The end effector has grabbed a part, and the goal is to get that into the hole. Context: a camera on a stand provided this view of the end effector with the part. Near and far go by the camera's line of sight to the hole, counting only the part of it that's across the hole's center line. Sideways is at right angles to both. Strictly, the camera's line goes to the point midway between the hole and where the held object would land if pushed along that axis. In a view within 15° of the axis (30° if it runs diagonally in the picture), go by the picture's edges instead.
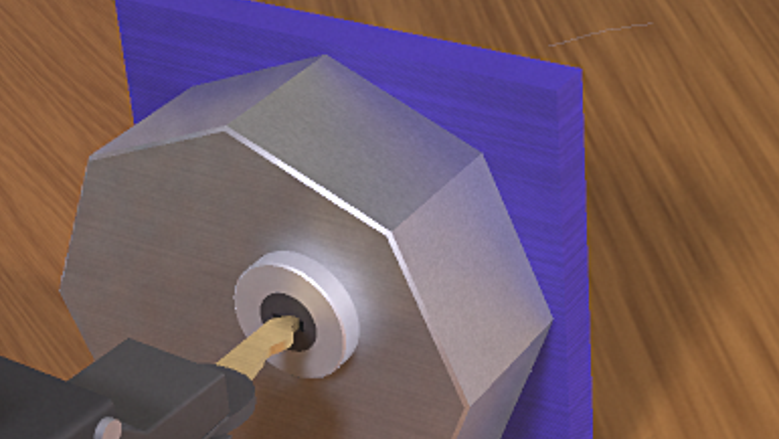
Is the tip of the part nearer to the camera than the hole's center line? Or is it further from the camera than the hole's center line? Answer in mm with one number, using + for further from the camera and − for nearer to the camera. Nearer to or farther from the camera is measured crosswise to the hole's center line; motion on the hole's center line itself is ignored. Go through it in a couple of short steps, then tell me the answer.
Tip at (294, 321), hole at (288, 322)
Gap along the axis ≈ 1.4 mm
Pushed straight in, it lands at (298, 317)
Its miss has a component of 10.8 px nearer to the camera
Scale that way ≈ 3.66 px/mm
Offset = 10.8 / 3.66 = 3.0 mm
So: -3.0
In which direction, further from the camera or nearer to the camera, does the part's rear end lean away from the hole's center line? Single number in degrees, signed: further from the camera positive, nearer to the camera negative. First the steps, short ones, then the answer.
If it were straight, the part would be seen about 48° from end-on
It's seen about 44° from end-on
Its rear end leans 48 - 44 = 4° nearer to the camera, so its tip points further from the camera
So: -4
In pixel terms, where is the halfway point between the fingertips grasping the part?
(182, 408)
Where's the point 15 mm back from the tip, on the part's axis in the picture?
(248, 359)
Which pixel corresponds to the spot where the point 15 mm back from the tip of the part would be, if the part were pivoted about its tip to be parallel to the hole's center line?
(246, 363)
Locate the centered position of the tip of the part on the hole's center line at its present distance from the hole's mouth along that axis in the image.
(283, 326)
